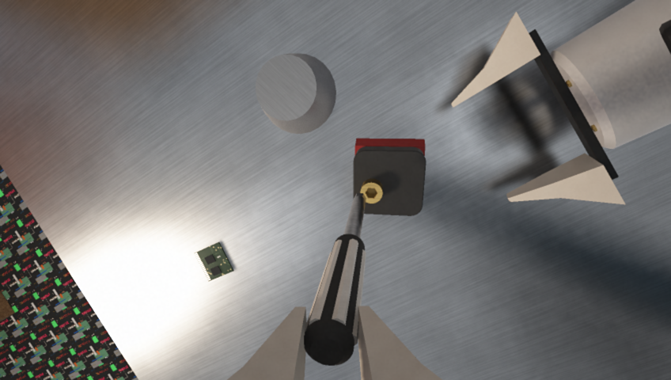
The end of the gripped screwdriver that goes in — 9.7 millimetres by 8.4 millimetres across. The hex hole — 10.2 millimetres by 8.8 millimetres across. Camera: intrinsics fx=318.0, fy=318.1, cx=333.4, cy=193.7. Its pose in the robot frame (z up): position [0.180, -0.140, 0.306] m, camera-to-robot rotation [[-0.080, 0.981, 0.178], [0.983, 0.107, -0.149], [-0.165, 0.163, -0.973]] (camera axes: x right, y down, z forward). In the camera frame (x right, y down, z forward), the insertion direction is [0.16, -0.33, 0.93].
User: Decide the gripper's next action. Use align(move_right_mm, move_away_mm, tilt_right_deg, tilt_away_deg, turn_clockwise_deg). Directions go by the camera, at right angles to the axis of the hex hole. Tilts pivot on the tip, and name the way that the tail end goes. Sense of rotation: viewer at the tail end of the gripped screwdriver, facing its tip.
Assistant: align(8.1, 4.0, -1, 3, -1)
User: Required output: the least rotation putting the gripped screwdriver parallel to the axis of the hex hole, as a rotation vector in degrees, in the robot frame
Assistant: [1, 3, 0]
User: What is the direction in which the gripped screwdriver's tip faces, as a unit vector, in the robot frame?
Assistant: [-0.12, -0.03, -0.99]
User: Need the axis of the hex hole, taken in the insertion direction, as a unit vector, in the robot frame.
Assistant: [-0.17, -0.01, -0.99]
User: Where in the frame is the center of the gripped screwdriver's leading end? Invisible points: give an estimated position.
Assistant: (360, 198)
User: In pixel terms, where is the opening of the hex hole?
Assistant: (371, 193)
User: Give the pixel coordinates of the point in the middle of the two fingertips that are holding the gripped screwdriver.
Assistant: (332, 318)
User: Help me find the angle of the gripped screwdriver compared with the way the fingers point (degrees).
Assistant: 10
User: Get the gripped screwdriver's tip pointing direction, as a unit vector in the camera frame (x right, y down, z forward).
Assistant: [0.14, -0.29, 0.95]
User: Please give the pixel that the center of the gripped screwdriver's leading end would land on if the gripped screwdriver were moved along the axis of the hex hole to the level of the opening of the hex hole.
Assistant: (362, 186)
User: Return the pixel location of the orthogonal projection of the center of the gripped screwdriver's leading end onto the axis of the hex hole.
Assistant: (369, 204)
